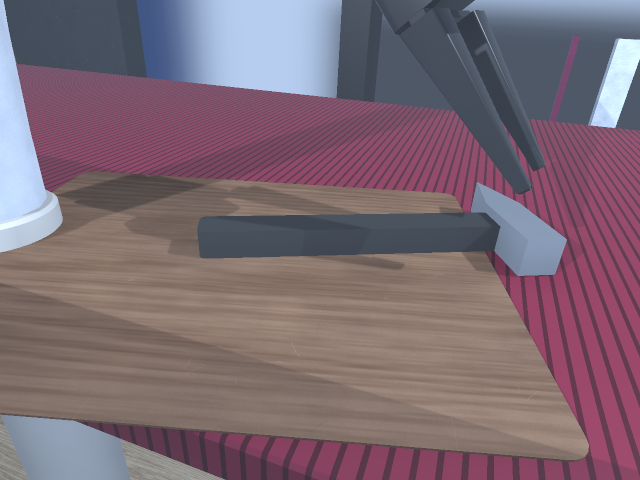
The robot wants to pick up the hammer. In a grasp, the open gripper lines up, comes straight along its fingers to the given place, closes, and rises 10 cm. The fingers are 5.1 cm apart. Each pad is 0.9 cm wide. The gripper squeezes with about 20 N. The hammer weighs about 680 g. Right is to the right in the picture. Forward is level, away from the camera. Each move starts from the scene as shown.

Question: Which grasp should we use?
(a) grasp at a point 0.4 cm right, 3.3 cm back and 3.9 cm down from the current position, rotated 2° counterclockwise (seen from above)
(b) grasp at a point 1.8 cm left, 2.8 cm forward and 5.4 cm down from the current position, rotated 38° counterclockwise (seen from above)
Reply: (b)
